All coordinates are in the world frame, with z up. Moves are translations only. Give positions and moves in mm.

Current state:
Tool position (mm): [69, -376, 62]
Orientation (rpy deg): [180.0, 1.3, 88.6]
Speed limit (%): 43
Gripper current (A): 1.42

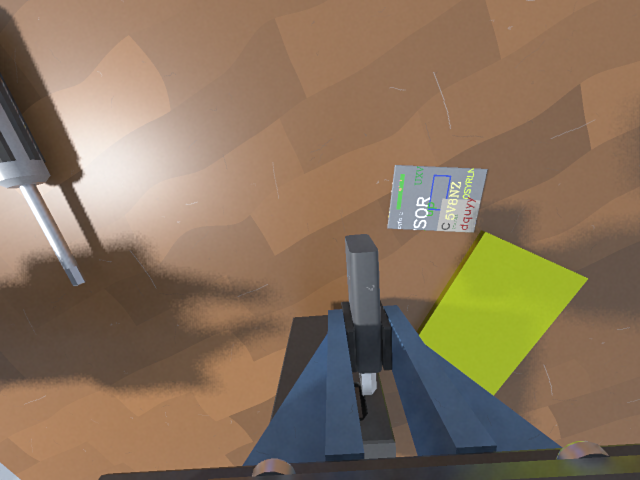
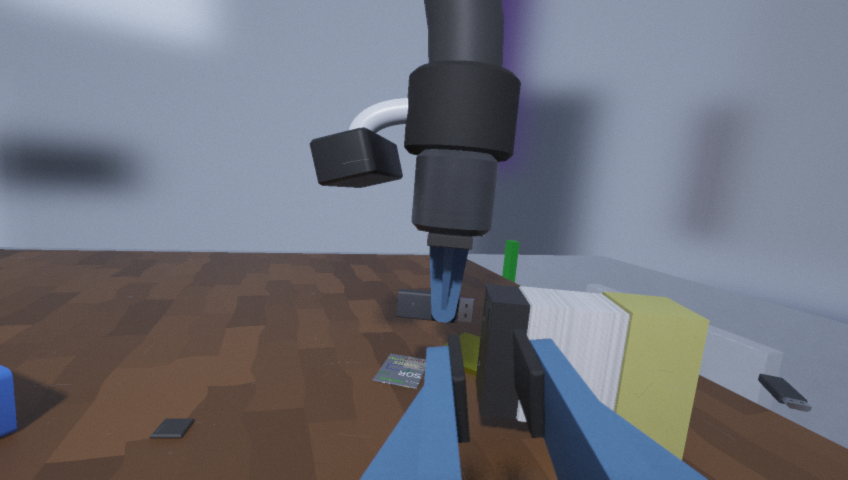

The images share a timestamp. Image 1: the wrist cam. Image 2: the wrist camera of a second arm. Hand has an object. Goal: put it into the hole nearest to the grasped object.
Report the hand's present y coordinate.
-376
